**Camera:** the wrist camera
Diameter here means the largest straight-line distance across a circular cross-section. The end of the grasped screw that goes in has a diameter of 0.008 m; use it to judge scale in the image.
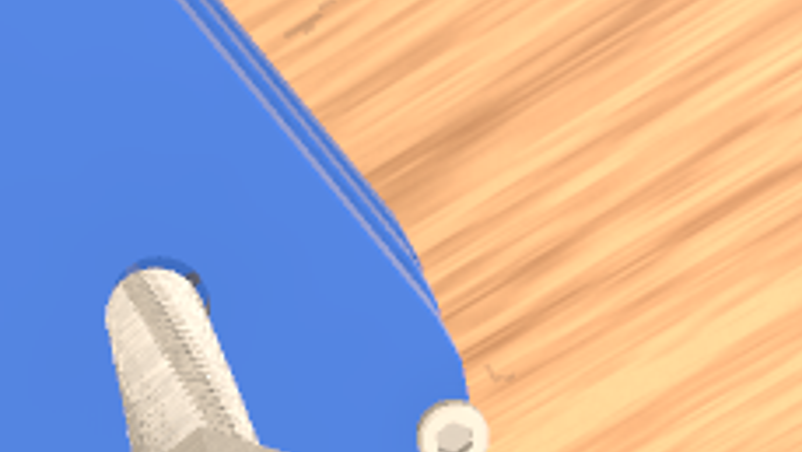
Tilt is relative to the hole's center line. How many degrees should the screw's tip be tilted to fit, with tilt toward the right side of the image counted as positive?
6°
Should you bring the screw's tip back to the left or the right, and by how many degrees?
The right, 6°
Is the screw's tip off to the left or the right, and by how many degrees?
The left, 6°
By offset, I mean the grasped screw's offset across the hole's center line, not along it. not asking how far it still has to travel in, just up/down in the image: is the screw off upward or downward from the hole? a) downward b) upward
b
